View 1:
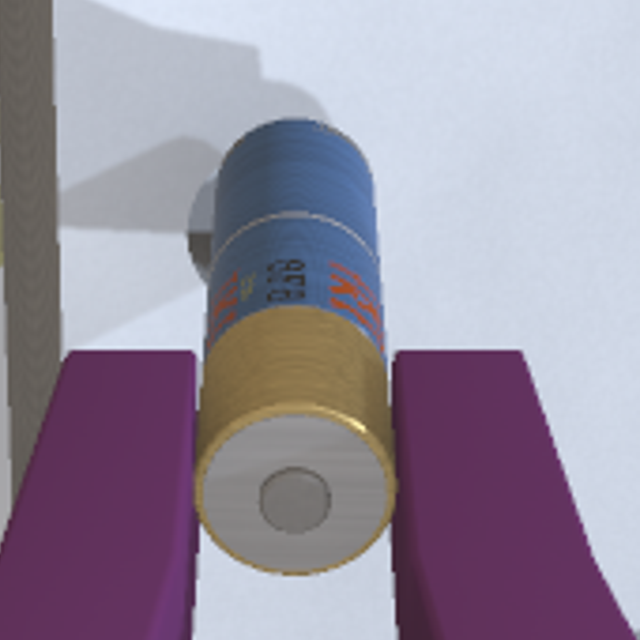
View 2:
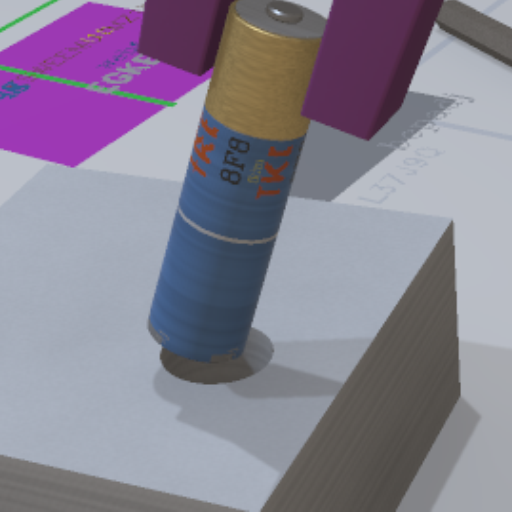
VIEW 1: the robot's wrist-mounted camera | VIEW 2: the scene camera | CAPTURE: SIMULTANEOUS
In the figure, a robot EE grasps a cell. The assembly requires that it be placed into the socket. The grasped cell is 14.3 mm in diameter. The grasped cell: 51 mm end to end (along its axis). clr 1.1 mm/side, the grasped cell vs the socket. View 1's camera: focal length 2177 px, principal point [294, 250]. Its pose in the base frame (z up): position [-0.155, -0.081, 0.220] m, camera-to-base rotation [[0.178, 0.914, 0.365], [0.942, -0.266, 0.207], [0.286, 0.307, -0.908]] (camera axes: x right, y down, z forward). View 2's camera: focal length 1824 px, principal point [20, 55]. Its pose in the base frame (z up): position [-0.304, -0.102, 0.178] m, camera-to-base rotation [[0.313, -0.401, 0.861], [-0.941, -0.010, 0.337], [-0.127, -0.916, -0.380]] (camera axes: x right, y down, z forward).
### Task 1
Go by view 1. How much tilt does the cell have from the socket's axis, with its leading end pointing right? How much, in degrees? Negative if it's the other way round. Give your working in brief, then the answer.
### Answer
Leading end at [294, 189]
50 mm back along its center line: [294, 494]
If it were straight, that would be at [501, 391]
The difference has a component of 193.9 px left
At about 13.68 px/mm, that's 193.9 / 13.68 = 14.2 mm
Its tail end leans asin(14.2 / 50) = 16° that way, so its leading end points right
Final answer: +16
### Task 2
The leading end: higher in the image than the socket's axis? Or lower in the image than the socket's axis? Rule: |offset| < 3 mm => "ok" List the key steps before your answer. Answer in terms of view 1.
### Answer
Leading end at [294, 189], socket at [272, 227]
Gap along the axis ≈ 5.9 mm
Pushed straight in, it lands at [276, 171]
Its miss has a component of 55.7 px up in the image
Scale that way ≈ 10.25 px/mm
Offset = 55.7 / 10.25 = 5.4 mm
Final answer: Higher
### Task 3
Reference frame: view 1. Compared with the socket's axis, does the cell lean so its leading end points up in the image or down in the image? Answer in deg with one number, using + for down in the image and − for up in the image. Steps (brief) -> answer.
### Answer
Leading end at [294, 189]
50 mm back along its center line: [294, 494]
If it were straight, that would be at [501, 391]
The difference has a component of 93.8 px down in the image
At about 13.2 px/mm, that's 93.8 / 13.2 = 7.1 mm
Its tail end leans asin(7.1 / 50) = 8° that way, so its leading end points up in the image
Final answer: -8
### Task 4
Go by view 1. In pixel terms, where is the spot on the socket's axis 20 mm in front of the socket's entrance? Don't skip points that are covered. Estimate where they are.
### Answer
[338, 297]
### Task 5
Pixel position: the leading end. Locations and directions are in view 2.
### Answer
[195, 336]
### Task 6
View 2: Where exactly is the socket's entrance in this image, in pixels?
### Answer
[216, 352]
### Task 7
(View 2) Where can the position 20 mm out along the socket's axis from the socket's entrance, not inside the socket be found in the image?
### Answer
[204, 231]
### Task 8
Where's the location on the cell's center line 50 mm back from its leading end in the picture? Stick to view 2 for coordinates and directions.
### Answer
[283, 16]
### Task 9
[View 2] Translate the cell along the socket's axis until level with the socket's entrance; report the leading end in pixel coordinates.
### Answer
[199, 371]
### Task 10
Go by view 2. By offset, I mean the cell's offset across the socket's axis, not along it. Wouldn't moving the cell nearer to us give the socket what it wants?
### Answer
No
